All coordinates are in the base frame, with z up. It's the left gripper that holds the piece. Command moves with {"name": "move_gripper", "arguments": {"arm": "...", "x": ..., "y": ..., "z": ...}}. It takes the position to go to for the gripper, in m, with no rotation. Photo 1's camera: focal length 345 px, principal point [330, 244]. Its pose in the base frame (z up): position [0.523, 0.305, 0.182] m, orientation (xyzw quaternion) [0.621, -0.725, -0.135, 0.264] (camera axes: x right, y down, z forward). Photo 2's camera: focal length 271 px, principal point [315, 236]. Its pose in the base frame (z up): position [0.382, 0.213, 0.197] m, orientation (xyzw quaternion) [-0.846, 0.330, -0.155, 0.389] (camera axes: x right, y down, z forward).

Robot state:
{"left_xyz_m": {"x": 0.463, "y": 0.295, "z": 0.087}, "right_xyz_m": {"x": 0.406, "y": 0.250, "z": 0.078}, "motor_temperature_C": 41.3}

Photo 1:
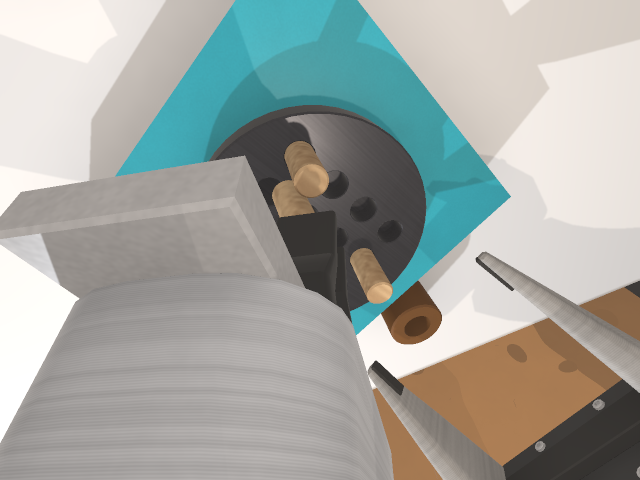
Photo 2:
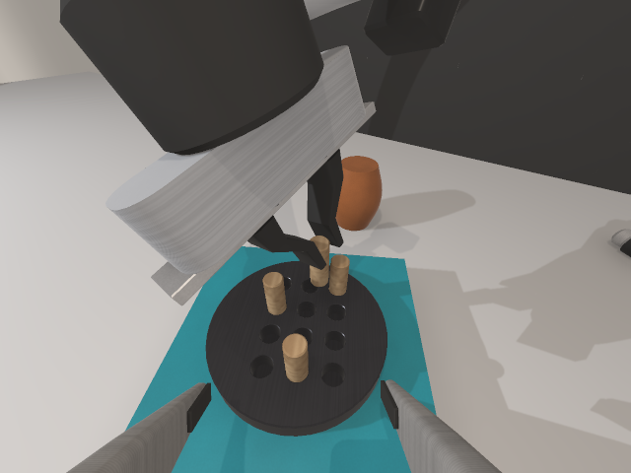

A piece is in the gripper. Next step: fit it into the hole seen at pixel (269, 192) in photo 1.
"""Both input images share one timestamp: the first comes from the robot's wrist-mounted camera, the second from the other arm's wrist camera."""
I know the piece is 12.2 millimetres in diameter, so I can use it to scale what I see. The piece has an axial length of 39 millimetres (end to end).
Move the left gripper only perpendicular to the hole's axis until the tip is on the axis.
{"name": "move_gripper", "arguments": {"arm": "left", "x": 0.460, "y": 0.302, "z": 0.087}}
